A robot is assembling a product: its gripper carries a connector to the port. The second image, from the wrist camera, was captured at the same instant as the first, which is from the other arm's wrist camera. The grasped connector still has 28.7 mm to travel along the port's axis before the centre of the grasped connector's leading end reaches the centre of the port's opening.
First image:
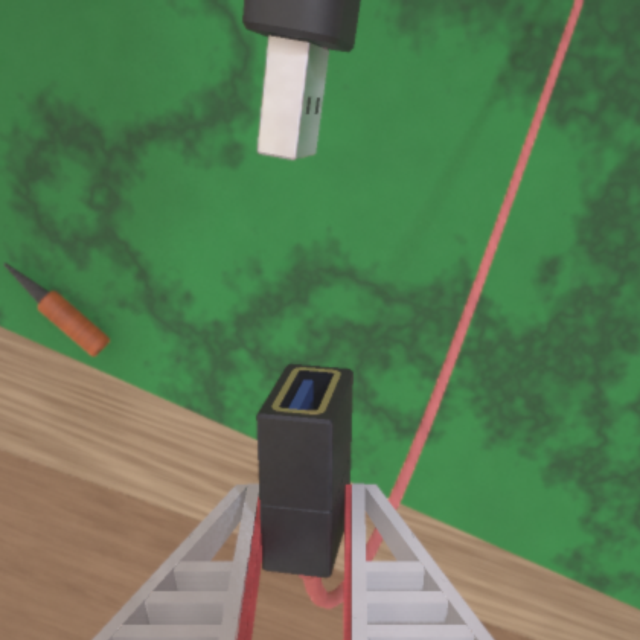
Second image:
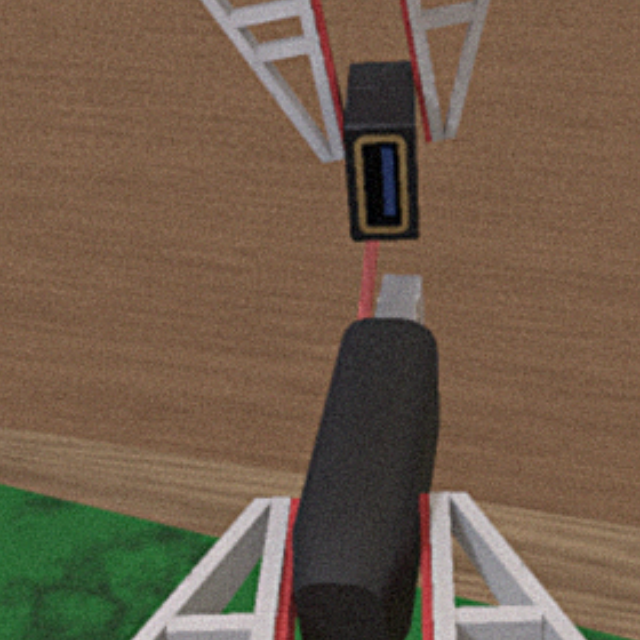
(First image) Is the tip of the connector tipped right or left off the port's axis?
left
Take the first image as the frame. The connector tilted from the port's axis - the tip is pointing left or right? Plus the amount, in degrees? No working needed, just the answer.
left, 8 deg
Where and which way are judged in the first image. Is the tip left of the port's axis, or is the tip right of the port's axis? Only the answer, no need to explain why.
left
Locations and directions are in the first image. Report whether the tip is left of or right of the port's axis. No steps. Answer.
left
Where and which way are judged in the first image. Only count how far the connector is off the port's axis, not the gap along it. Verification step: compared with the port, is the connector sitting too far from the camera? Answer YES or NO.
YES
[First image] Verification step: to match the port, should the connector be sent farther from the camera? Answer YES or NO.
NO
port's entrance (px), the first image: (307, 389)
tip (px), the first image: (287, 154)
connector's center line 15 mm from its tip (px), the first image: (304, 11)
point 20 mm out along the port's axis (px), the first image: (307, 236)
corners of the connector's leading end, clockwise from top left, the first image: (256, 153), (281, 148), (316, 155), (295, 160)
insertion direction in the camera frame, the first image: [-0.02, 0.88, 0.47]
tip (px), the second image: (405, 316)
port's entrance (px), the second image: (382, 185)
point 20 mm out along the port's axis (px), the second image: (379, 257)
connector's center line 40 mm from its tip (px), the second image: (354, 575)
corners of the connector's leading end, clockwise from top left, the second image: (383, 273), (422, 274), (426, 357), (389, 355)
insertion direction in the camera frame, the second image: [-0.01, -0.61, 0.80]
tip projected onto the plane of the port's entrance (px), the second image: (404, 206)
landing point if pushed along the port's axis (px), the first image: (291, 378)
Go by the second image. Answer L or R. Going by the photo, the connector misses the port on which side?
R
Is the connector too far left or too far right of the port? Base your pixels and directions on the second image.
right
